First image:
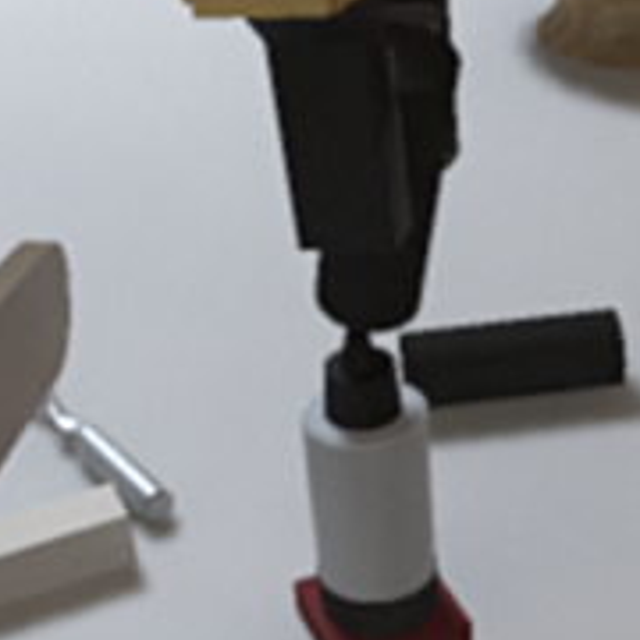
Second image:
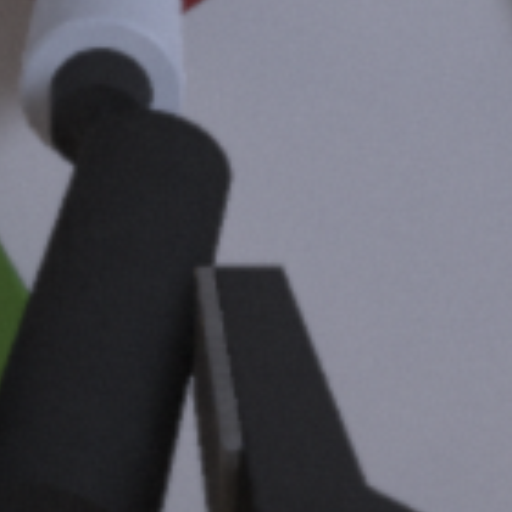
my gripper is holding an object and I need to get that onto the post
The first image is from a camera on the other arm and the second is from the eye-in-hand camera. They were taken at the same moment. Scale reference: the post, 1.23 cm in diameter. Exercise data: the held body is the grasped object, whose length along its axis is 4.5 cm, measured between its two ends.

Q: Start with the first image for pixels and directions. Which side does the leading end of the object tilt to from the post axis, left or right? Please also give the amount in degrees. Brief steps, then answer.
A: Leading end at (367, 297)
30 mm back along its center line: (388, 141)
If it were straight, that would be at (353, 114)
The difference has a component of 32.6 px right
At about 7.18 px/mm, that's 32.6 / 7.18 = 4.5 mm
Its back end leans asin(4.5 / 30) = 9° that way, so its leading end points left
Answer: 9° left
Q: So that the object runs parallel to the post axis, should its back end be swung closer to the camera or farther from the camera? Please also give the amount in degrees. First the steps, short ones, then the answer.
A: If it were straight, the object would be seen about 61° from end-on
It's seen about 47° from end-on
Its back end leans 61 - 47 = 14° closer to the camera, so its leading end points farther from the camera
Answer: 14° farther
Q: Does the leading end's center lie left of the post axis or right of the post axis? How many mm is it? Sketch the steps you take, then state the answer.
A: Leading end at (367, 297), post at (356, 332)
Gap along the axis ≈ 2.4 mm
Pushed straight on, it lands at (368, 311)
Its miss has a component of 14.1 px right
Scale that way ≈ 6.68 px/mm
Offset = 14.1 / 6.68 = 2.1 mm
Answer: 2.1 mm right
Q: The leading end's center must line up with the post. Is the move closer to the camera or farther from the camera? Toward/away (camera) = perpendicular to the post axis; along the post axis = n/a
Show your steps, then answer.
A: The first image: leading end at (367, 297), post at (356, 332)
The second image: leading end at (155, 166), post at (96, 153)
Let g be the gap along the axis, d the offset away from the first image's camera, and s the offset to the right in the first image
s ≈ 2.1 mm
In the first image it looks 5.1 mm out along the axis: 0.86 g + 0.51 d = 5.1
In the second image it looks 6.3 mm across the axis (right is positive): 0.92 d + 0.39 s = 6.3
Solving: g = 2.4 mm, d = 6.0 mm
Answer: Closer
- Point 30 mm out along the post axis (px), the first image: (340, 148)
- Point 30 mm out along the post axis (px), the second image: (82, 325)
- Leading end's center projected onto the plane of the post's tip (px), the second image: (155, 155)
